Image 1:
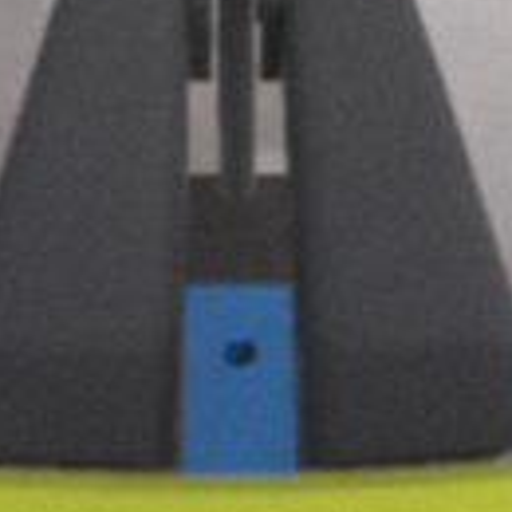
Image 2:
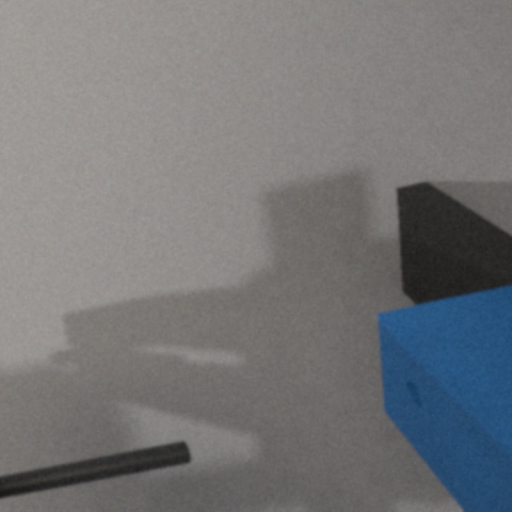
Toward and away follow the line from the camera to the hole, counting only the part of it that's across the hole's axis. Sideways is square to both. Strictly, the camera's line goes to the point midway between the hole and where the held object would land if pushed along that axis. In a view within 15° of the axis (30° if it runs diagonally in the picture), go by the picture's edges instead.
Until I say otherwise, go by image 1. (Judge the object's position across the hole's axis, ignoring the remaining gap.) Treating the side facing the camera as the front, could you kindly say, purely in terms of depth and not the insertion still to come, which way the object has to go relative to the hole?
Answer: Toward the back
